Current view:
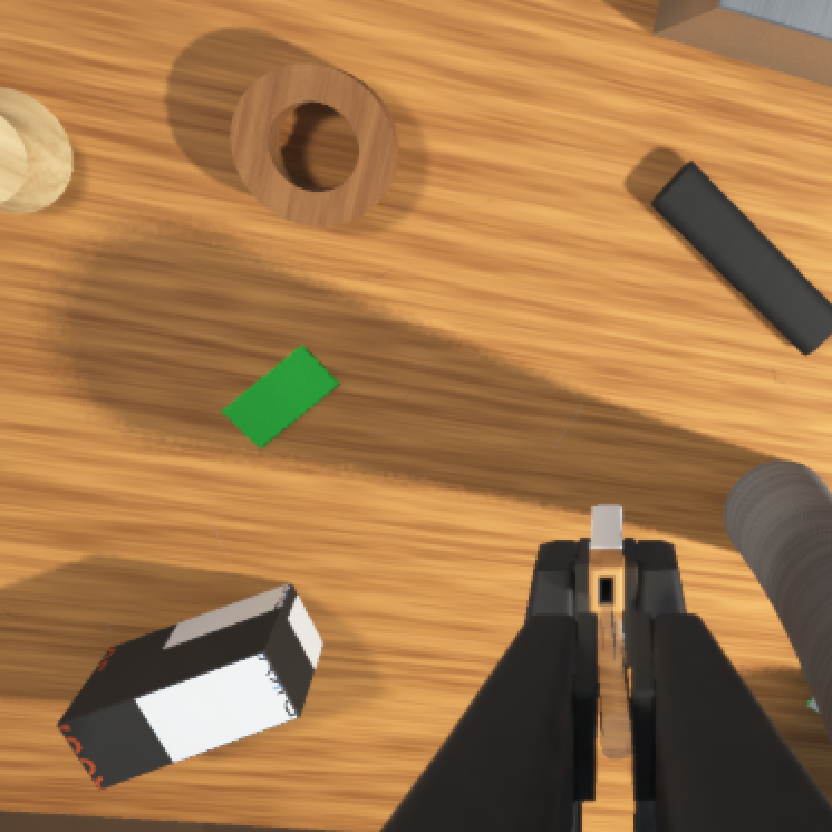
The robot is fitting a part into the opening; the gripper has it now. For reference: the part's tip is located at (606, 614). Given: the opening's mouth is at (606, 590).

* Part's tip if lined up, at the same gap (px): (605, 626)
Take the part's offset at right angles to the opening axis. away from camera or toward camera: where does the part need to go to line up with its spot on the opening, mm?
away from camera, 2 mm
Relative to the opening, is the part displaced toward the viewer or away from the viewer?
Toward the viewer
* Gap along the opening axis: 10 mm
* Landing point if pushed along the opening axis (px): (606, 579)
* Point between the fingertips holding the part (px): (614, 660)
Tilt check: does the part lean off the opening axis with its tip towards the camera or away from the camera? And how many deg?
Towards, 1°
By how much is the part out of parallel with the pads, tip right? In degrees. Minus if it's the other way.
-3
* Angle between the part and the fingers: 4°
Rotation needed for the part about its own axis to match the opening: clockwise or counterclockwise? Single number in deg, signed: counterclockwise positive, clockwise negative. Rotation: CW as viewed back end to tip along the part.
0
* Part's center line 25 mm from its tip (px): (617, 727)
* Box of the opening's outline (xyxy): [599, 577, 612, 604]
